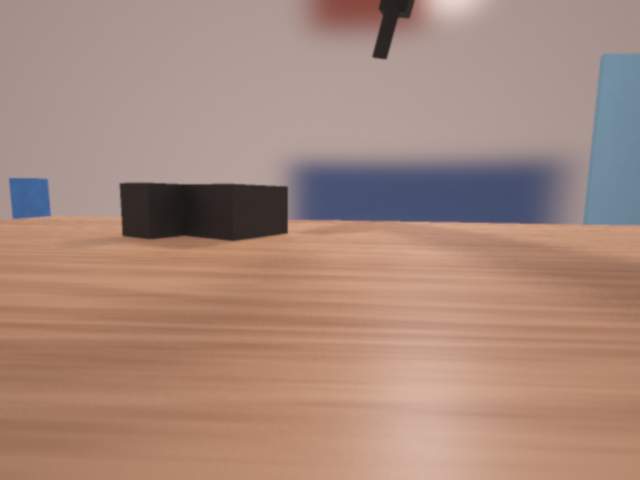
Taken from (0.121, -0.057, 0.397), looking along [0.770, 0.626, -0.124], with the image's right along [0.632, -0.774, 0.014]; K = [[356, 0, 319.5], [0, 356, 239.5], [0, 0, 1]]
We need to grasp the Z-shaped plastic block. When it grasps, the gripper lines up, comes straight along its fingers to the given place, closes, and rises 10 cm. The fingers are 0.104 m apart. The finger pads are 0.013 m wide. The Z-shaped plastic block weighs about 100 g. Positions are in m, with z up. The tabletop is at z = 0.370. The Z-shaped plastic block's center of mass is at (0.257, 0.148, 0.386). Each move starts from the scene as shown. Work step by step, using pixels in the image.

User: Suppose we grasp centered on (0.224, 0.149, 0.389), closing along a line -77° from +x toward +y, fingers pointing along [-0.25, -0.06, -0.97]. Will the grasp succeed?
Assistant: Open fingertips: (103, 204) and (227, 209)
Their height above the table: 0.019 m
Way in: clear.
The fingers overlap it by 0.016 m from their tips.
Width at the pads: 0.029 m
Once gripped, the pads press on it head-on.
Weight: about 100 g
Center of mass: (209, 210)
The pads can hold that.
Answer: Yes.

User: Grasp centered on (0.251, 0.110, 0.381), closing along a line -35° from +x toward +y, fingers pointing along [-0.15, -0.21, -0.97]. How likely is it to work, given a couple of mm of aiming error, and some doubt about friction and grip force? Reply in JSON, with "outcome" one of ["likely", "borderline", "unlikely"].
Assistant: Open fingertips: (138, 222) and (323, 221)
Their height above the table: 0.011 m
Way in: clear.
The fingers overlap it by 0.025 m from their tips.
They meet a corner or a slope.
That's too steep for friction to hold.
Answer: {"outcome": "unlikely"}

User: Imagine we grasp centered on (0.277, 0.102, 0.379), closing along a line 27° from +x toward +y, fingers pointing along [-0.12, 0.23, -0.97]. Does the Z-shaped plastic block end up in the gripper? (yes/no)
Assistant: Open fingertips: (244, 231) and (302, 218)
Their height above the table: 0.009 m
Way in: clear.
The fingers overlap it by 0.010 m from their tips.
They meet a corner or a slope.
That's too steep for friction to hold.
Answer: no

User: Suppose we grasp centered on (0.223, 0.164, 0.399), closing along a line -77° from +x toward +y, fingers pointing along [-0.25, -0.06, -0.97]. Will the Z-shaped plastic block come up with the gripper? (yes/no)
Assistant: Open fingertips: (92, 189) and (209, 190)
Their height above the table: 0.029 m
Way in: clear.
The fingers overlap it by 0.006 m from their tips.
Width at the pads: 0.029 m
Once gripped, the pads press on it about 5° from head-on.
Weight: about 100 g
Center of mass: (209, 210)
The pads can hold that.
Answer: yes

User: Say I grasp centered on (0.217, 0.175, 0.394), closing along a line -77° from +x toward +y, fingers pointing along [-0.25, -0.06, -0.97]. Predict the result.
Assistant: Open fingertips: (76, 195) and (188, 198)
Their height above the table: 0.024 m
Way in: clear.
The fingers overlap it by 0.011 m from their tips.
Width at the pads: 0.030 m
Once gripped, the pads press on it about 5° from head-on.
Weight: about 100 g
Center of mass: (209, 210)
The pads can hold that.
Answer: It's held firmly, and lifts cleanly.
